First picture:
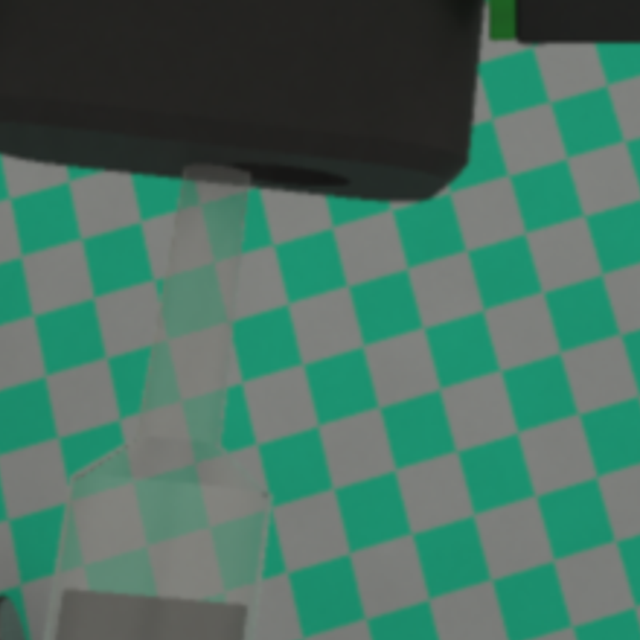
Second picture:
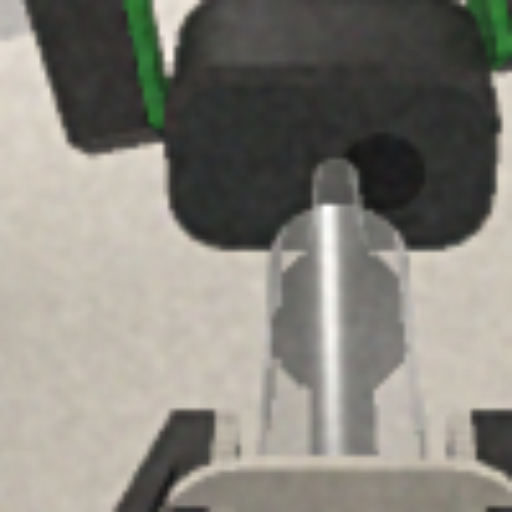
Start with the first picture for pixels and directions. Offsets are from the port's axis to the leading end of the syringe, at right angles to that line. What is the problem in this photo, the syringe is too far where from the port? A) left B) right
A
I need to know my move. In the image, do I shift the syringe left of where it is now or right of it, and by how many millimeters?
Right of it, 5.0 mm
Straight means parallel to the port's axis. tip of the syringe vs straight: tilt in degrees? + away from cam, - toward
+3°
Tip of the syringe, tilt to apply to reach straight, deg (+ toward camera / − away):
3°
